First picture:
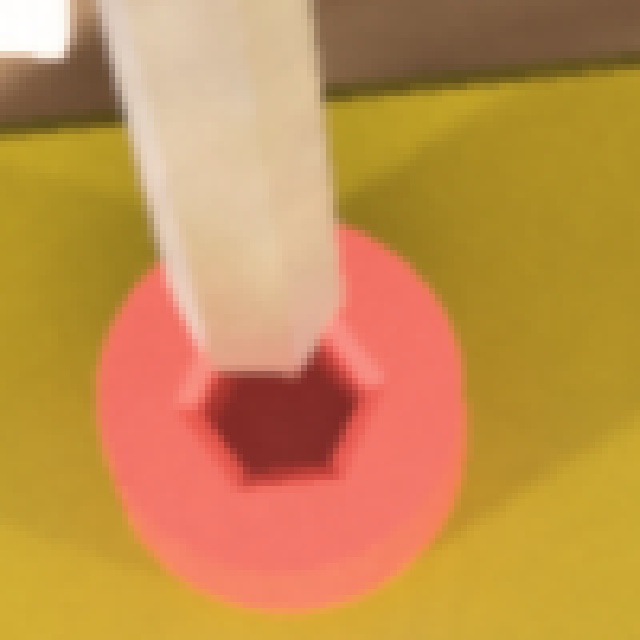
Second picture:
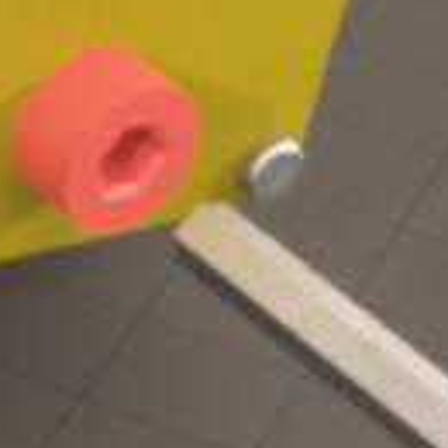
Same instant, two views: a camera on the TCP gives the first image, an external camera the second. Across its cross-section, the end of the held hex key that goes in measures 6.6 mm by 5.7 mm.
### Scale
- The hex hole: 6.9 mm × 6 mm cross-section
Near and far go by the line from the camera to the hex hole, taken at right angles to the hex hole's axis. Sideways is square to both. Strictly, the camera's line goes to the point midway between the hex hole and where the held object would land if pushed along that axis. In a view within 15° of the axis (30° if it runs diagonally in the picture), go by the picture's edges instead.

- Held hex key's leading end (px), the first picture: [258, 301]
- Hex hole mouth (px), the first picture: [280, 393]
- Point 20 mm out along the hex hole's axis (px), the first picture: [258, 268]
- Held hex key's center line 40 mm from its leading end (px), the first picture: [205, 13]
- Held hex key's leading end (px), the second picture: [198, 230]
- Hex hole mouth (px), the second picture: [132, 161]
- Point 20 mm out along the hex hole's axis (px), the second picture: [273, 279]
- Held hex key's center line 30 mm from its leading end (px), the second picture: [424, 410]
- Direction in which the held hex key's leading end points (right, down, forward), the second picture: [-0.49, -0.57, 0.66]
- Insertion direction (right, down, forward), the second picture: [-0.49, -0.59, 0.65]
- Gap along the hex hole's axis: 9.7 mm
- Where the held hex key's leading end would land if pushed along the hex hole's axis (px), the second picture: [131, 174]
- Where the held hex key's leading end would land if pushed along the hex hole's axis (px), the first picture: [269, 360]
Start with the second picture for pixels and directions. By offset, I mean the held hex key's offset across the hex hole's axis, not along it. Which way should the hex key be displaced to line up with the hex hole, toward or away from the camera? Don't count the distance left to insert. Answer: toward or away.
toward
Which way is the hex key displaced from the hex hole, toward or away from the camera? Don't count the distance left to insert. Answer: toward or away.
away
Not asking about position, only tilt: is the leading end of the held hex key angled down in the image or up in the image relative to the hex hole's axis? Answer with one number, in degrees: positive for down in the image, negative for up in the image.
1
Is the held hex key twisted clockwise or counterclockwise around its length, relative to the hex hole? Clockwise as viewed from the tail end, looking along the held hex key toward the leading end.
Clockwise
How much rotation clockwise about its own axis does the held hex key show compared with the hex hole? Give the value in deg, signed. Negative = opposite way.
9
